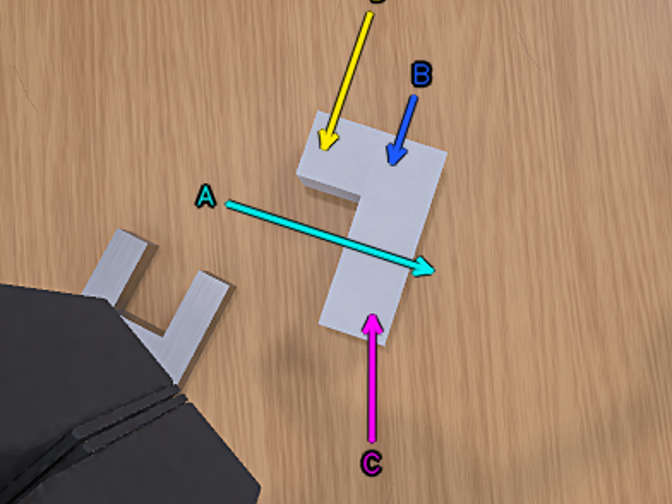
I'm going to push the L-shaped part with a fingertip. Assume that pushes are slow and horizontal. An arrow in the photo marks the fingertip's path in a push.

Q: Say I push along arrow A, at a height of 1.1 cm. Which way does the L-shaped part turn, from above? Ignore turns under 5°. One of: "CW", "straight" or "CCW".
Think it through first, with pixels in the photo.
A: The push goes from [228, 204] to [430, 270].
In the photo, it goes mostly right.
The center of mass is at [372, 219].
The push's line passes below the center of mass.
Pushing right, below the center of mass, turns it counterclockwise.
Answer: CCW
